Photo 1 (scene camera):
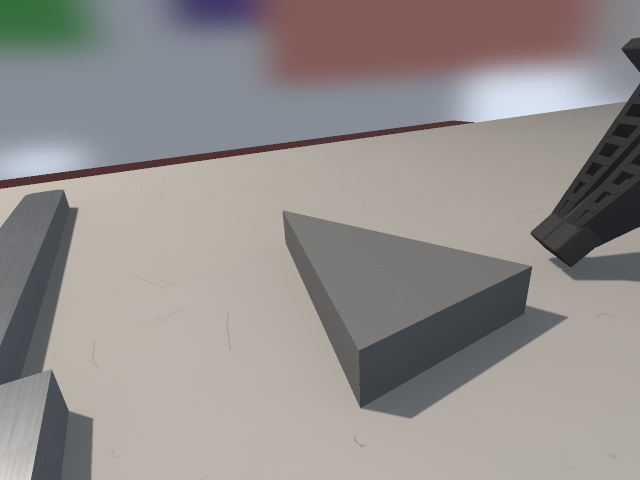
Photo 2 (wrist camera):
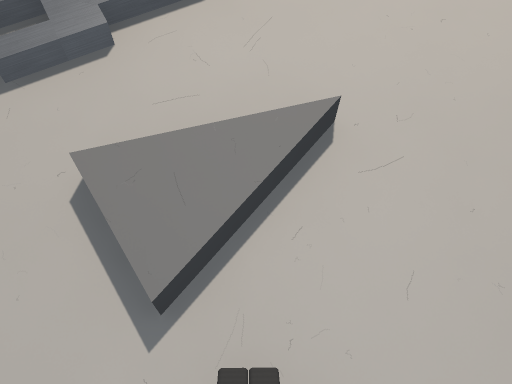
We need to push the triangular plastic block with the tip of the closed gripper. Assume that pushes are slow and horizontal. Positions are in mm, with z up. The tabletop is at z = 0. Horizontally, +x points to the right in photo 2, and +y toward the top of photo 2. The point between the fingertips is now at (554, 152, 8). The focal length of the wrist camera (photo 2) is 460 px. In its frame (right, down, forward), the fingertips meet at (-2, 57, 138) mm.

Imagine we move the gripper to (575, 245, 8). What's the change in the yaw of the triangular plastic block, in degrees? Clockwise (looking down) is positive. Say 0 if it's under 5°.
-13
